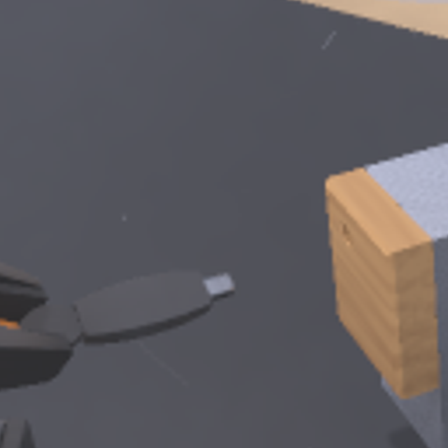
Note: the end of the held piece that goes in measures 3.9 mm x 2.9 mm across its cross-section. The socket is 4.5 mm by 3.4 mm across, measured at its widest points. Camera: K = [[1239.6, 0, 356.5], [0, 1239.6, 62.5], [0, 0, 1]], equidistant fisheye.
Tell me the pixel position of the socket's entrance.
[346, 235]
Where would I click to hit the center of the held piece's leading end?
[229, 284]
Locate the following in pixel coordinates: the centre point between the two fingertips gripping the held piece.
[48, 330]
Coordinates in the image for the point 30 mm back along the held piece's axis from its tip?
[73, 324]
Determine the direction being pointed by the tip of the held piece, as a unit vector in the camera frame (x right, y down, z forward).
[0.85, -0.17, 0.50]
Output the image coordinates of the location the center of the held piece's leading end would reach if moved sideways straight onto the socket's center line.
[230, 269]
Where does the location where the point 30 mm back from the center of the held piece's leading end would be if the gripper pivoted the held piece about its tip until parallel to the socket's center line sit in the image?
[69, 329]
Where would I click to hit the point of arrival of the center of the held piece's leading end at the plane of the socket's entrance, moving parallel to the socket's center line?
[343, 250]
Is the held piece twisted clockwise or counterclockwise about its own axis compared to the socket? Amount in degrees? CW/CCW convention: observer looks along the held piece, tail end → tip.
Can't tell exactly from this view: somewhere between 53.0° clockwise and 21.0° counterclockwise. A closer look or another angle would help.
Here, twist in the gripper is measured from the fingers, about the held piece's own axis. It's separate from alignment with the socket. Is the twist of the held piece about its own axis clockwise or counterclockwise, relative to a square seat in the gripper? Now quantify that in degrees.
Unclear from this view: probably between 30.0° clockwise and 45.0° counterclockwise. A closer look or another angle would help.
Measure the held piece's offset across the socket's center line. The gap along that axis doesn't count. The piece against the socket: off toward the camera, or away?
away
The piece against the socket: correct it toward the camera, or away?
toward the camera
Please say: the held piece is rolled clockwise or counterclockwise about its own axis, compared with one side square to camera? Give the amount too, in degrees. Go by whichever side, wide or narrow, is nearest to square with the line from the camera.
Hard to tell from this view: somewhere between 29.0° clockwise and 46.0° counterclockwise. A closer look or another angle would help.
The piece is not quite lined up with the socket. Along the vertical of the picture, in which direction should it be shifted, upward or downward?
Upward
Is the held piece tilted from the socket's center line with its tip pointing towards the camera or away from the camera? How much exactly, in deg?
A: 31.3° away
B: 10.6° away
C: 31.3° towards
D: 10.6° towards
B
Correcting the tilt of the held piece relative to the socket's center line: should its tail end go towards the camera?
No
